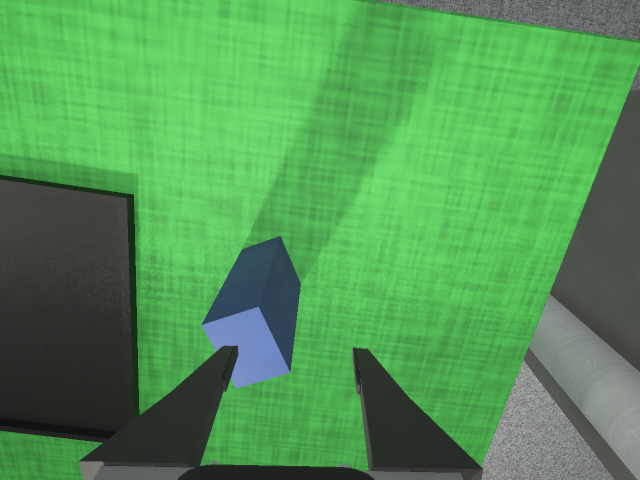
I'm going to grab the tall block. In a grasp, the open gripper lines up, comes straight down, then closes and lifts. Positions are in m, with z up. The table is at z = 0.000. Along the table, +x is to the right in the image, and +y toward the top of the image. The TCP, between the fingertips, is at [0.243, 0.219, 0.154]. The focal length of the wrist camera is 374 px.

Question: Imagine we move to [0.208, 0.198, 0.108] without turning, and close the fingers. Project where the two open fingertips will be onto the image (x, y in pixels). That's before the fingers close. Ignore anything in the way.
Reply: [196, 329] and [283, 331]

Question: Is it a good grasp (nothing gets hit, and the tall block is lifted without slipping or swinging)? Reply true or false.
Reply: true
